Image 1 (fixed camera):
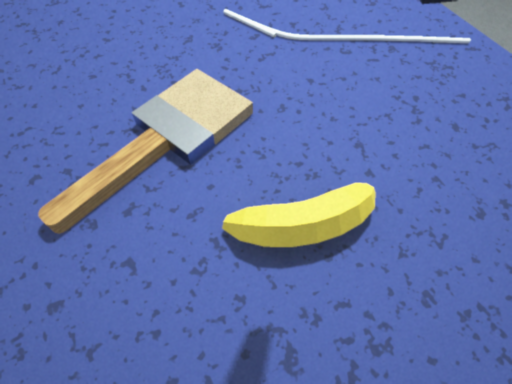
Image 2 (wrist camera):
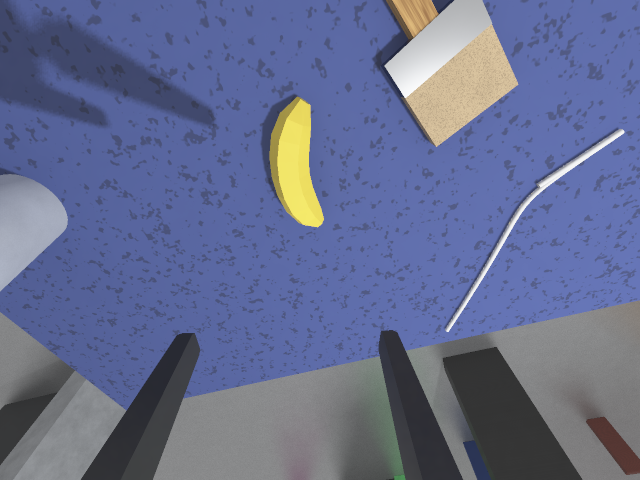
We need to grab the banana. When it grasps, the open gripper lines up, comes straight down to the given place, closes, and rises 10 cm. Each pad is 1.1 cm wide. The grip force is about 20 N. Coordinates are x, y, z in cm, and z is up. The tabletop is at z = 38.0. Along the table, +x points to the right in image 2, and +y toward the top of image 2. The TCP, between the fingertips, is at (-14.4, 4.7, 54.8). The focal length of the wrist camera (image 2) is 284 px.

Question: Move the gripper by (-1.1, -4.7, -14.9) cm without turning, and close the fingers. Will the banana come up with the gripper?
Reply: No.

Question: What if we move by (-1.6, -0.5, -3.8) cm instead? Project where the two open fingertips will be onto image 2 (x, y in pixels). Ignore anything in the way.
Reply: (193, 282) and (328, 281)

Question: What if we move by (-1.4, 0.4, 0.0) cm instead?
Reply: (152, 332) and (339, 330)

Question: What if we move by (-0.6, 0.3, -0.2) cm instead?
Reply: (178, 331) and (361, 328)

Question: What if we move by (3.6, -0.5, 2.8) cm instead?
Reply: (295, 434) and (523, 430)
